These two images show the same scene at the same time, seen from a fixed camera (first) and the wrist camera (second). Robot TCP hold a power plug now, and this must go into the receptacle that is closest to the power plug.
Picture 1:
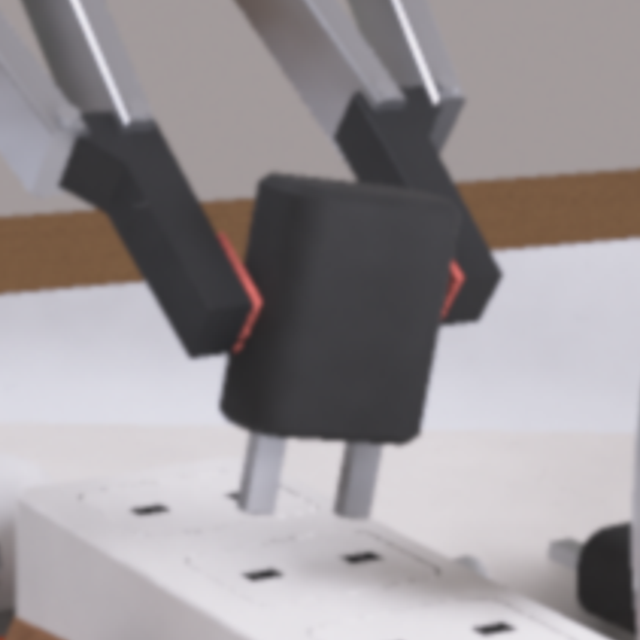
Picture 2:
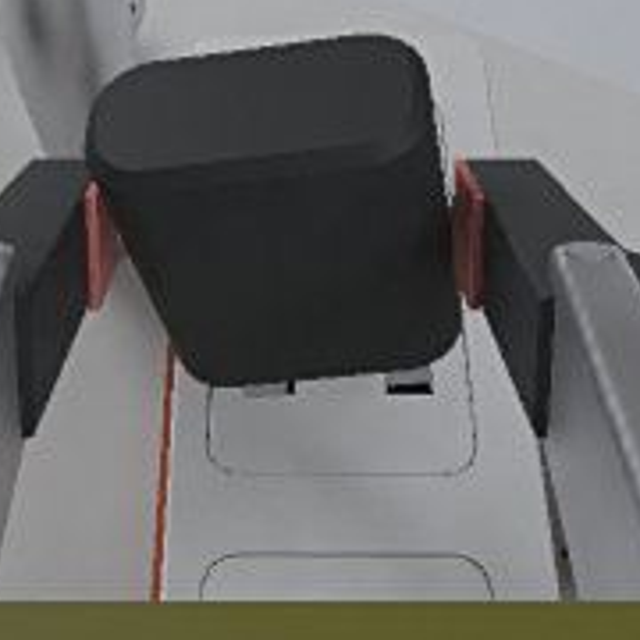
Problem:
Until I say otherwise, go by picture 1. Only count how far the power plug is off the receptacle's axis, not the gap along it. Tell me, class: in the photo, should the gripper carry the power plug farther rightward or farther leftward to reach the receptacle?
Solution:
It should carry it farther rightward.
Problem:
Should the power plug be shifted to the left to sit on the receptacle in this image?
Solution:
No
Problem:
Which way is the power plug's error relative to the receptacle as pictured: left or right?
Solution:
Left
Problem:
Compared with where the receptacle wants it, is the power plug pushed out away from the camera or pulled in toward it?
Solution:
Pushed out
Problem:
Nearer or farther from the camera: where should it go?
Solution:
nearer
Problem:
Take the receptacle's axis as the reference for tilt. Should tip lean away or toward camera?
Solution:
away
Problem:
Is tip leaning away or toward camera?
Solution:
toward
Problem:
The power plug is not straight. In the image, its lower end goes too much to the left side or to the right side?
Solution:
left
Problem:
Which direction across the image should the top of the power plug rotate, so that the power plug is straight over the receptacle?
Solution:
Left
